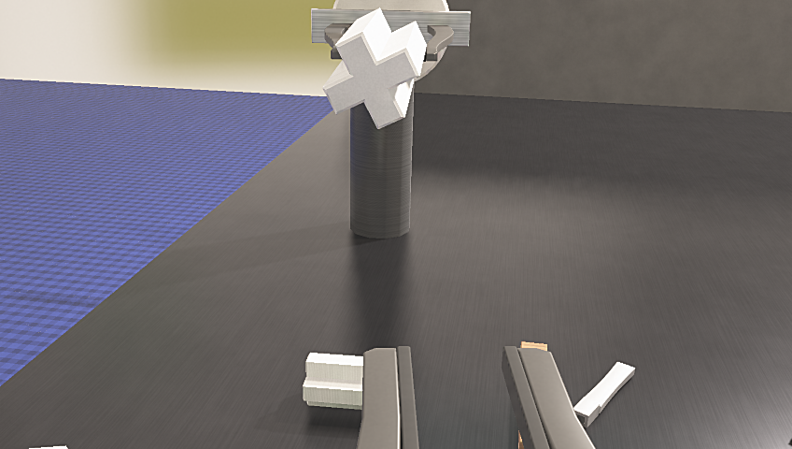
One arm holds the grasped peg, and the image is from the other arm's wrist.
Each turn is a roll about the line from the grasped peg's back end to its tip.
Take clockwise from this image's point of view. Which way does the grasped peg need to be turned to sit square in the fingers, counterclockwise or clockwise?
Clockwise
